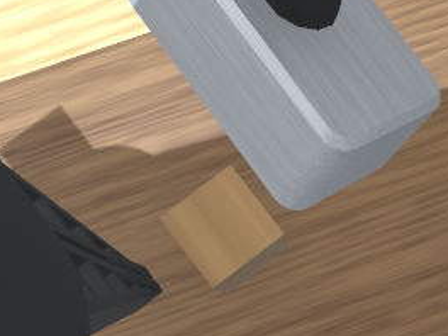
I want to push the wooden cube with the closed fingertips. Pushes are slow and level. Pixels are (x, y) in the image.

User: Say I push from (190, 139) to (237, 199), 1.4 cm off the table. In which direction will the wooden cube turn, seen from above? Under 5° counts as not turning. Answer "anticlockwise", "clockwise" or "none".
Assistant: clockwise

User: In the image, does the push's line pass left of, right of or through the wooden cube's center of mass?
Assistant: Right of it

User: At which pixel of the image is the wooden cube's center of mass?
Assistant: (228, 234)

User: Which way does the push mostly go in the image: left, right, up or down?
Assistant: down
